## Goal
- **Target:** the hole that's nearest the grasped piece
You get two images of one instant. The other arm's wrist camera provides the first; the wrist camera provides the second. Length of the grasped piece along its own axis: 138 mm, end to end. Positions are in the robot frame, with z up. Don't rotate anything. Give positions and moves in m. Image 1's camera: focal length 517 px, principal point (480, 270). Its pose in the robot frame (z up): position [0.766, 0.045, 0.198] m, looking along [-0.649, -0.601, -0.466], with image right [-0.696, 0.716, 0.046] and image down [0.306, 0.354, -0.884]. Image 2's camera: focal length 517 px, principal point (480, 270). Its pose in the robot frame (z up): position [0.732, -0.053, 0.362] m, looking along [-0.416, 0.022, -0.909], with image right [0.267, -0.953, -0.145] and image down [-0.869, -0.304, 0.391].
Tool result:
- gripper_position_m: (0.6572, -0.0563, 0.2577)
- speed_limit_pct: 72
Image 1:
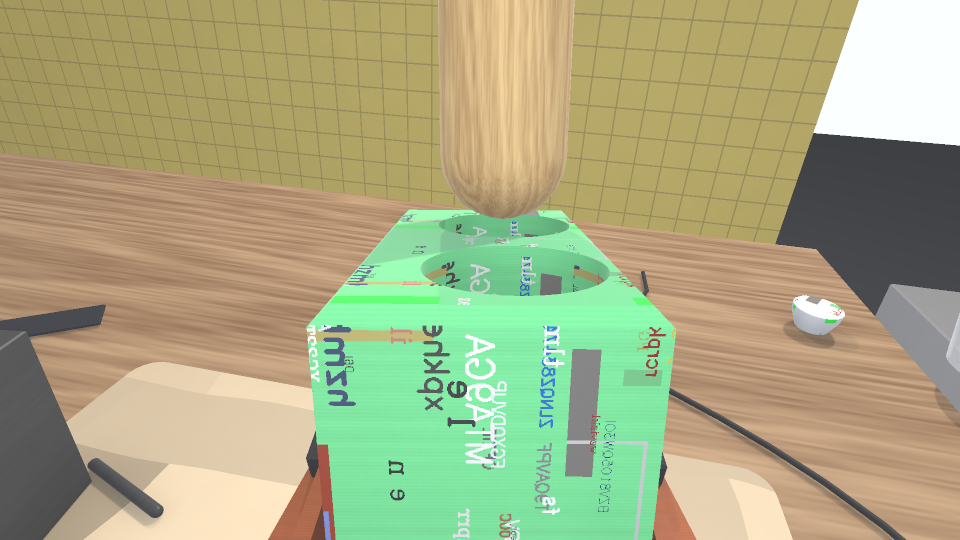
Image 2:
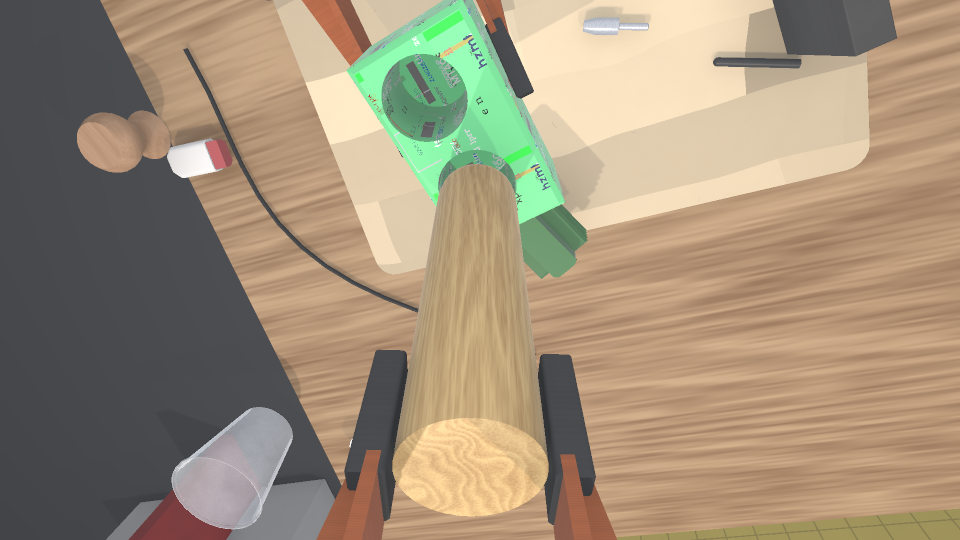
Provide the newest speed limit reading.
72%
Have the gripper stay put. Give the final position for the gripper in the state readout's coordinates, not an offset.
(0.6572, -0.0563, 0.2577)
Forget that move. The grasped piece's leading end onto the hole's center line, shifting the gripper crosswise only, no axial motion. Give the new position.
(0.6563, -0.0565, 0.2576)
